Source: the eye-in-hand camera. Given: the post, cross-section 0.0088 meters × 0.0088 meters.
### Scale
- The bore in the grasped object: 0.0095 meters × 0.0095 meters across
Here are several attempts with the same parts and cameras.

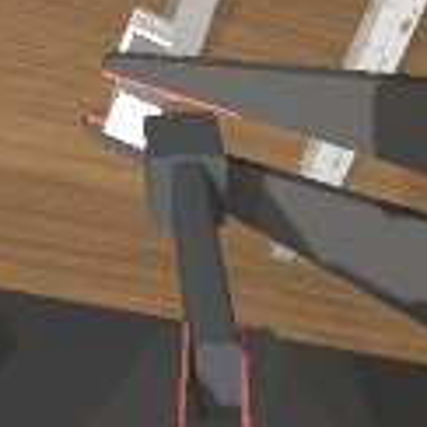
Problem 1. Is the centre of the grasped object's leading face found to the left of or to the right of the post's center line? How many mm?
9.8 mm right

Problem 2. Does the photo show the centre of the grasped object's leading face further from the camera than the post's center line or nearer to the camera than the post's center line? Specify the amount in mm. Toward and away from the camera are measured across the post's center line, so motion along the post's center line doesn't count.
1.0 mm further

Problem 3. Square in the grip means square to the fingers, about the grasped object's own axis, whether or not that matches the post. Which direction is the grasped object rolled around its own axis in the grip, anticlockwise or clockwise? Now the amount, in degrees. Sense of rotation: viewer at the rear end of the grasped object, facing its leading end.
0 degrees

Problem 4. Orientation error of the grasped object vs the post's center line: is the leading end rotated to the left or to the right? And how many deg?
4 degrees left

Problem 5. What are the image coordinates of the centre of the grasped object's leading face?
x=180, y=146

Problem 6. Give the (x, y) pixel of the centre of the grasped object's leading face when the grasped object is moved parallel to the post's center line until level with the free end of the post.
x=180, y=131

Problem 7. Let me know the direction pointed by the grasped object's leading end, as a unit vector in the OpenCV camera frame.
[-0.06, -0.53, 0.85]

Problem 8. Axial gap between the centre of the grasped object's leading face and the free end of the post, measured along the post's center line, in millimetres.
Hard to tell at this size: about 0 to 20 mm. A closer look would help.

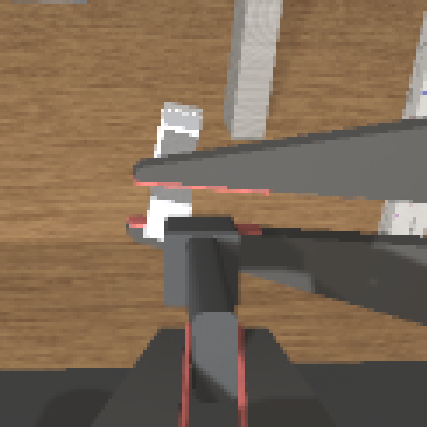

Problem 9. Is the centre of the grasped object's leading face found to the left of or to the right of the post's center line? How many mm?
7.0 mm right

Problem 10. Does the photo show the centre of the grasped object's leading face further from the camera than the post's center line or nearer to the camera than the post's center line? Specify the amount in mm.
1.3 mm nearer

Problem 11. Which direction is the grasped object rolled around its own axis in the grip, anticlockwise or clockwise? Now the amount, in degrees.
0 degrees

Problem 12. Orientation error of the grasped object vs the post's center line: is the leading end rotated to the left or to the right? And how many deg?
1 degree left

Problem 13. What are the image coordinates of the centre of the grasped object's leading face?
x=199, y=249

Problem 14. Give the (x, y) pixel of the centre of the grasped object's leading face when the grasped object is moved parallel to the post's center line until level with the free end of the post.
x=200, y=217

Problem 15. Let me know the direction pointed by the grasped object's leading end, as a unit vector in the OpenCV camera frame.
[-0.01, -0.26, 0.97]

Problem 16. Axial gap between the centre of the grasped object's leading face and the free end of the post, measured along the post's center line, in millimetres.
20.2 mm

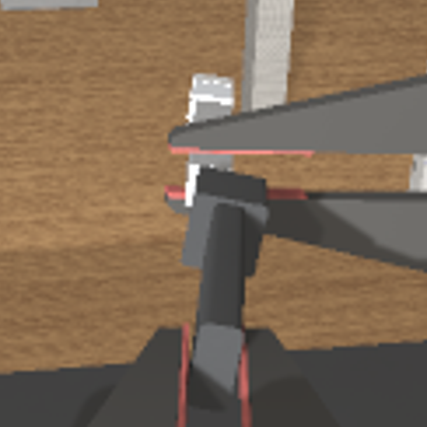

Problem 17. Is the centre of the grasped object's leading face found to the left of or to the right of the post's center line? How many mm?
3.6 mm right

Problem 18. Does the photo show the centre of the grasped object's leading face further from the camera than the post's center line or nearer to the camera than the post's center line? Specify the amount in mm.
0.0 mm

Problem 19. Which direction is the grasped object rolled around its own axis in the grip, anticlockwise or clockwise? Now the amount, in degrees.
11 degrees clockwise

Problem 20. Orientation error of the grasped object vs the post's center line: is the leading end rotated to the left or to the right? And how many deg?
2 degrees right

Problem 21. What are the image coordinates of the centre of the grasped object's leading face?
x=226, y=204

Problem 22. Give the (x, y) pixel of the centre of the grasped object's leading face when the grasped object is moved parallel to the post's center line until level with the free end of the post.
x=226, y=187

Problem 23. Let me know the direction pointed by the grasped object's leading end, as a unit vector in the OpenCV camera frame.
[0.05, -0.38, 0.92]

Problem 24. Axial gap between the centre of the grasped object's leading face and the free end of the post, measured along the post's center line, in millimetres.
Hard to tell at this size: about 0 to 21 mm. A closer look would help.

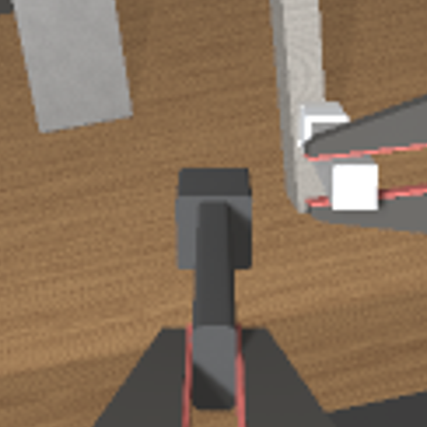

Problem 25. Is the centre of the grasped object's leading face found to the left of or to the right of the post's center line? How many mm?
28.9 mm left

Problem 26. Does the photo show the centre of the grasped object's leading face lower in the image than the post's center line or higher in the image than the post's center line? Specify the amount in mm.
0.7 mm lower

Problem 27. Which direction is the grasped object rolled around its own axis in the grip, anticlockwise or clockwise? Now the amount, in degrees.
0 degrees

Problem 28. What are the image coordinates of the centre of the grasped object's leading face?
x=214, y=201

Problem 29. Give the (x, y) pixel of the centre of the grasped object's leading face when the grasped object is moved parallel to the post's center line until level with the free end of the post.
x=214, y=190

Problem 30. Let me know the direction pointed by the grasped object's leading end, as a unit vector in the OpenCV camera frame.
[0.02, -0.39, 0.92]

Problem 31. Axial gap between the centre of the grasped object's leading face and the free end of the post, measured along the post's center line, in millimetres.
Hard to tell from nearly end-on: about 0 to 19 mm. A side view would help.
